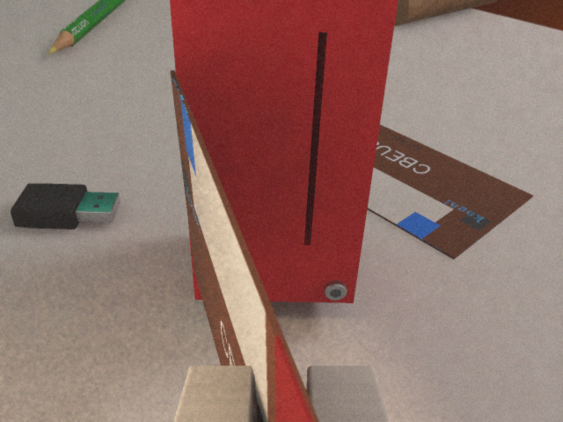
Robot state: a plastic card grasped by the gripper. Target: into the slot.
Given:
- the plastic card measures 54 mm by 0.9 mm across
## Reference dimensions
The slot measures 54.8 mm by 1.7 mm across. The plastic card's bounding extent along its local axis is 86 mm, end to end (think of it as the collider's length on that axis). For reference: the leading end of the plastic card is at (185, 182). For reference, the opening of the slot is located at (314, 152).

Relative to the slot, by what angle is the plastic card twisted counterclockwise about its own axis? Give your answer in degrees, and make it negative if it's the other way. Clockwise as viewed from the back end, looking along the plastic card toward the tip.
1.7
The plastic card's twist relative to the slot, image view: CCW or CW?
CCW
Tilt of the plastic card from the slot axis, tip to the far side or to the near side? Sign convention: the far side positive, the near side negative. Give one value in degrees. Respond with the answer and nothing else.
2.3
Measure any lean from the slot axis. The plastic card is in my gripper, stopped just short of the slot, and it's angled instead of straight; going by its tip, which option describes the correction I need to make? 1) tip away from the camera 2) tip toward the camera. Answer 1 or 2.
2
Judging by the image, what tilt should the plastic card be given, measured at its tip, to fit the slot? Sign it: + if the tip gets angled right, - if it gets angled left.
17.3°
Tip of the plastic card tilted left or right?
Left
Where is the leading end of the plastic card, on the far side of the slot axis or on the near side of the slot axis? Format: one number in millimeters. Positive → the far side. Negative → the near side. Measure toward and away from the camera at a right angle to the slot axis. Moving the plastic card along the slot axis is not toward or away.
9.4
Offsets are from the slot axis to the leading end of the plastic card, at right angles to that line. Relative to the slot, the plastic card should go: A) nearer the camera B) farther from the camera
A
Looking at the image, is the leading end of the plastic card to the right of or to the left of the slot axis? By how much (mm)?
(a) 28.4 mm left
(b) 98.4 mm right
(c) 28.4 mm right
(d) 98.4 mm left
a
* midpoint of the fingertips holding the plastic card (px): (281, 415)
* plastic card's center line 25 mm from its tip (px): (207, 249)
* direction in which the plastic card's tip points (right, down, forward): [-0.30, -0.56, 0.77]
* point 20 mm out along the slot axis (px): (318, 204)
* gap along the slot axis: 2.8 mm
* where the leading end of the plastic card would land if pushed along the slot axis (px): (187, 175)
